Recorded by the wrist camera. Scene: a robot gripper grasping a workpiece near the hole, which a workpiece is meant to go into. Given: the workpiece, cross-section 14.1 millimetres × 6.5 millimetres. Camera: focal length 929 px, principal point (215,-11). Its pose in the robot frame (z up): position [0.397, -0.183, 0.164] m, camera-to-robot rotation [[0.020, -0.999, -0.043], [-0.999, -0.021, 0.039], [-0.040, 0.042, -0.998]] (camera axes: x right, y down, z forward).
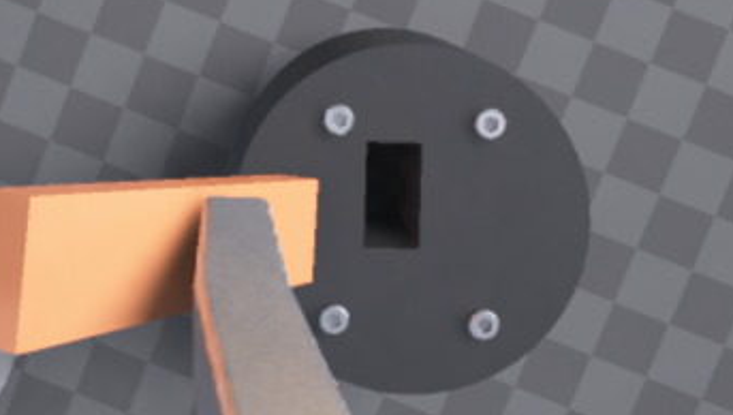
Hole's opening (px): (392,195)
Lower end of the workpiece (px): (294,227)
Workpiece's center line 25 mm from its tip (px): (193,241)
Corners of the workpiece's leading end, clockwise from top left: (278,174), (317,179), (311,281), (272,273)
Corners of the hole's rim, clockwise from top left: (366,141), (422,142), (419,249), (363,247)
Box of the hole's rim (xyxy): [363, 141, 422, 249]
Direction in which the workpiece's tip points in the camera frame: [0.56, 0.14, 0.82]
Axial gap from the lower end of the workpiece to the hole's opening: 4.4 mm
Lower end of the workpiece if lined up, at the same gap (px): (397,203)
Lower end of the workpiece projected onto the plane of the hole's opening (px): (293,218)

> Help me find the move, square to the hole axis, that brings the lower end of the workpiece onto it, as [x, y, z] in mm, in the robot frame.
[3.8, -14.5, 0.0]

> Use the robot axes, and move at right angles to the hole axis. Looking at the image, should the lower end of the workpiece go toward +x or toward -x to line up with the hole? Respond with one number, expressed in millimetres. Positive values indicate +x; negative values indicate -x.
3.8

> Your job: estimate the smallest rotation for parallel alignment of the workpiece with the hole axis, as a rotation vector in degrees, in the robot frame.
[32, -10, 0]

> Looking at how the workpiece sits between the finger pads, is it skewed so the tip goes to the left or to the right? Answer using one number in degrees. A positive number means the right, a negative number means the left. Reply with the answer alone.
32

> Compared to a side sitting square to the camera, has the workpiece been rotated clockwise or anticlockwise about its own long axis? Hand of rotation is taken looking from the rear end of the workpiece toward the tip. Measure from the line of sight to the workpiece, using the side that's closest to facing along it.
Clockwise

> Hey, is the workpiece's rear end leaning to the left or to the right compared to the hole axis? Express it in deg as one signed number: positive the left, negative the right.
26

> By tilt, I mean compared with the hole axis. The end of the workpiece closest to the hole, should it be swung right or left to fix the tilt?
It should be swung left.

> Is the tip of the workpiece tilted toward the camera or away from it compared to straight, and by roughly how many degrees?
Away from the camera, 22°
